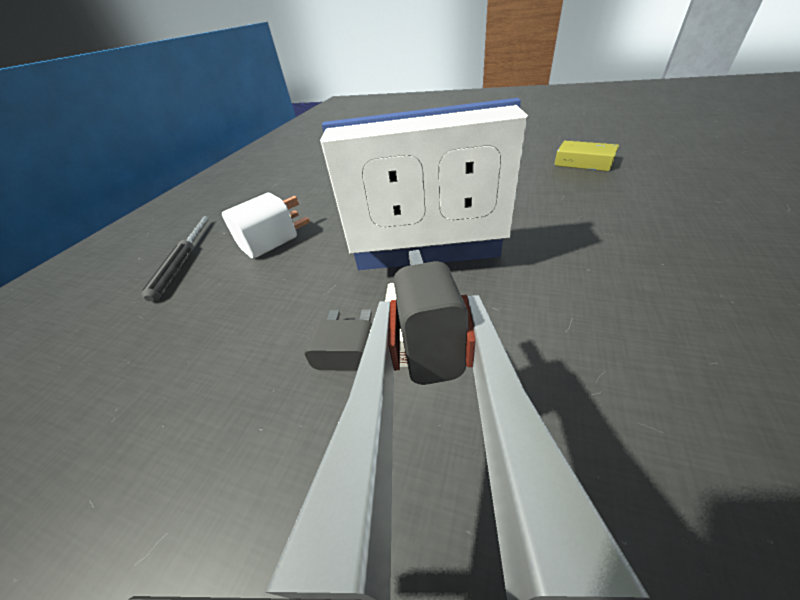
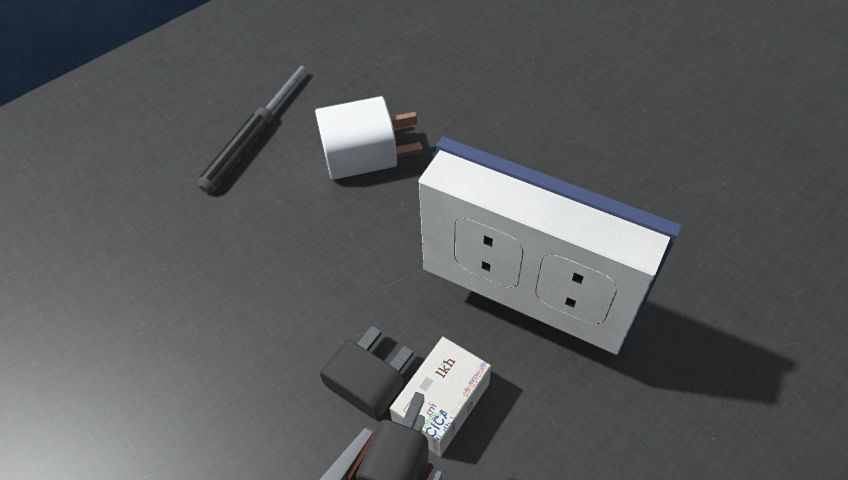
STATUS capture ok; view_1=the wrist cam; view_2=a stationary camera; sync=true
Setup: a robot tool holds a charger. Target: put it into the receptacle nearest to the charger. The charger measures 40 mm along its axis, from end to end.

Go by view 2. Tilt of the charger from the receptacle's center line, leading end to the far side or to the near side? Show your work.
If it were straight, the charger would be seen about 72° from end-on
It's seen about 68° from end-on
Its tail end leans 72 - 68 = 4° to the near side, so its leading end points to the far side
So: Far side

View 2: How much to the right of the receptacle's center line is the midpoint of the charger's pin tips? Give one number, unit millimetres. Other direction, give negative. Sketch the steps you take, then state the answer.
Leading end at (420, 406), receptacle at (487, 254)
Gap along the axis ≈ 83.8 mm
Pushed straight in, it lands at (503, 260)
Its miss has a component of 17.6 px right
Scale that way ≈ 2.06 px/mm
Offset = 17.6 / 2.06 = 8.5 mm
So: 8.5

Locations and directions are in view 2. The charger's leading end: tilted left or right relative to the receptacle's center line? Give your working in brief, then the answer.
Leading end at (420, 406)
30 mm back along its center line: (392, 473)
If it were straight, that would be at (384, 470)
The difference has a component of 8.4 px right
At about 2.53 px/mm, that's 8.4 / 2.53 = 3.3 mm
Its tail end leans asin(3.3 / 30) = 6° that way, so its leading end points left
So: Left
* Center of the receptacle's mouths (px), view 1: (395, 194)
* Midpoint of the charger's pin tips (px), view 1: (416, 278)
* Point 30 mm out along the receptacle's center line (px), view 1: (395, 218)
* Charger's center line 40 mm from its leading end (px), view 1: (437, 348)
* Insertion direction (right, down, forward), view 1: [-0.01, -0.68, 0.73]
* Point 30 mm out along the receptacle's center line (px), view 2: (459, 301)
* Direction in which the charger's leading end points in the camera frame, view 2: [0.37, -0.74, 0.56]
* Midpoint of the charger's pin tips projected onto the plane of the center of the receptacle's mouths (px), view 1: (409, 191)
